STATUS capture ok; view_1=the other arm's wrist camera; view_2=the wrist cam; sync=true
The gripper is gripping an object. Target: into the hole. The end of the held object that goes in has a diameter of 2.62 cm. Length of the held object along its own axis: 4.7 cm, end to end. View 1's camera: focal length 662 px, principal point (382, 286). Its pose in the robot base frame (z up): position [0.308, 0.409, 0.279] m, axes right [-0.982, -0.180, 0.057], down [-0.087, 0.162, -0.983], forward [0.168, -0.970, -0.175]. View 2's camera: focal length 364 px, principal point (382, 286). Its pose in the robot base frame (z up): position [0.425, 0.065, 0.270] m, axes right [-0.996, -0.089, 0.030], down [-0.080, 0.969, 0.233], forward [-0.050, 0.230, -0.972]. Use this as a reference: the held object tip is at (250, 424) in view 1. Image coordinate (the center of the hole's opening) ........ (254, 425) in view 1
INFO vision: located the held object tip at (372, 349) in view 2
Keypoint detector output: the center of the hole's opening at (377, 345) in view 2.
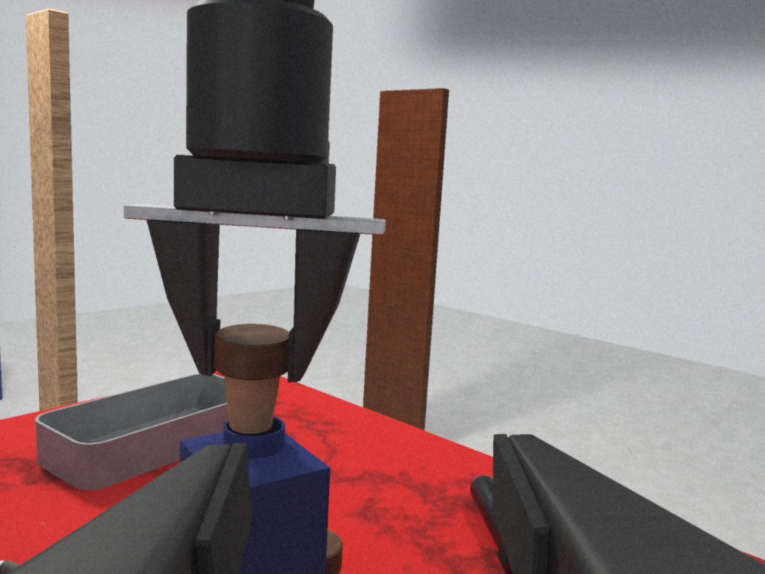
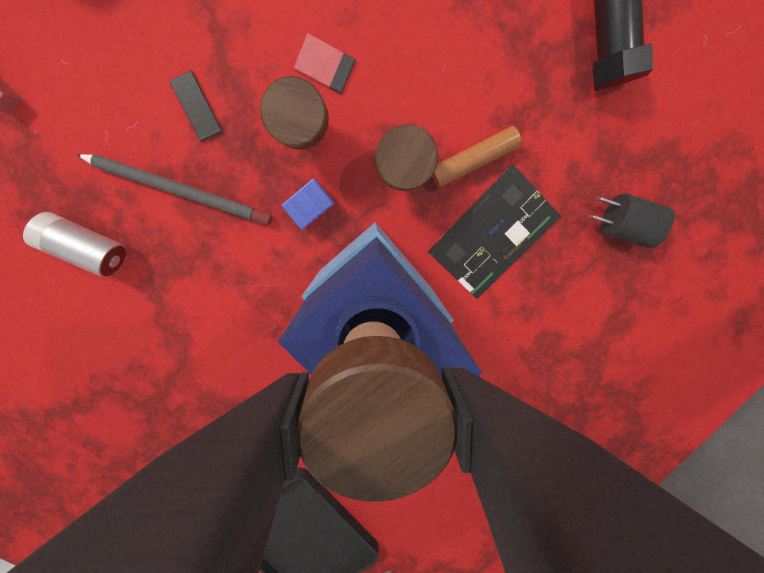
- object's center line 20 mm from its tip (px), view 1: (252, 386)
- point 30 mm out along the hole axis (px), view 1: (256, 366)
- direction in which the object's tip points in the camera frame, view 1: [-0.07, 0.97, 0.21]
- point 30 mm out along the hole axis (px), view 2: (379, 389)
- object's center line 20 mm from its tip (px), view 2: (374, 378)
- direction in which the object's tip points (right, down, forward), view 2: [-0.05, -0.27, 0.96]
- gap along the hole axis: 0.6 mm
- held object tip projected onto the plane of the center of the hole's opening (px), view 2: (372, 348)
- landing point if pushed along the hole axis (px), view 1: (250, 425)

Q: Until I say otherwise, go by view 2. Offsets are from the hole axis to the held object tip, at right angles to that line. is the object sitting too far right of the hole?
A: no

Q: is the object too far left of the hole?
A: yes

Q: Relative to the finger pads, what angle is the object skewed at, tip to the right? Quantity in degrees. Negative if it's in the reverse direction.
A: -1.1

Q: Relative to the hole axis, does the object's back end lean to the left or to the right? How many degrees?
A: 1.1° right

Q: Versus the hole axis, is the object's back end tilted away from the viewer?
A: yes

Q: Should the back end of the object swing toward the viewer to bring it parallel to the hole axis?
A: yes

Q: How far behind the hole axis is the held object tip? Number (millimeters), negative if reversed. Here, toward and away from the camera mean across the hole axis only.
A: 1.2

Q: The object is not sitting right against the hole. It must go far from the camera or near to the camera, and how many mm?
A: Near to the camera, by 1.2 mm.

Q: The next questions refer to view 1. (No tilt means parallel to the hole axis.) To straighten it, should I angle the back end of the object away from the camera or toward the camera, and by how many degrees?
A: Away from the camera, 2.4 degrees

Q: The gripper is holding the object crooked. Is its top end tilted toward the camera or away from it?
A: toward

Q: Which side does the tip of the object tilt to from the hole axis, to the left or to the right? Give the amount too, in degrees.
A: 0.5° left
